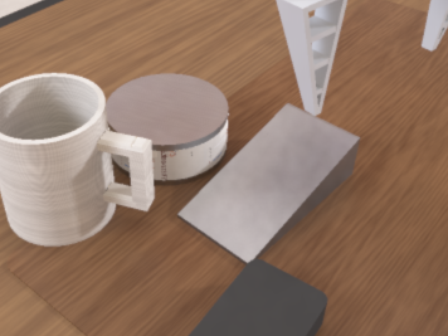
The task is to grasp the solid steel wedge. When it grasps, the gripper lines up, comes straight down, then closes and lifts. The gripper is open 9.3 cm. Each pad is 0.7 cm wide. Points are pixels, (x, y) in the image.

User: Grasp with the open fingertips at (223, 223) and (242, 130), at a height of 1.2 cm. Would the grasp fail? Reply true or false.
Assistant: true
